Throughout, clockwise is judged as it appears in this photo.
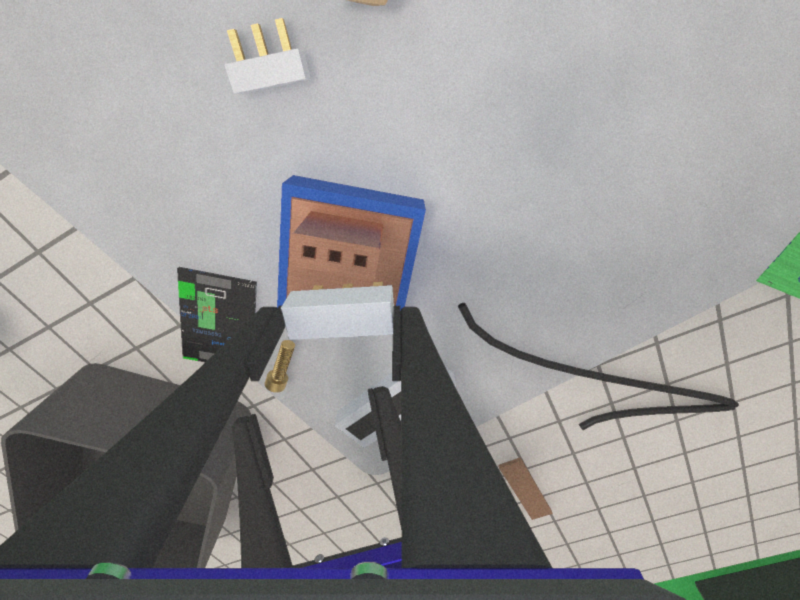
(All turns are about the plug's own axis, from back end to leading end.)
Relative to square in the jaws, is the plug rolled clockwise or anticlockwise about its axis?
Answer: Anticlockwise
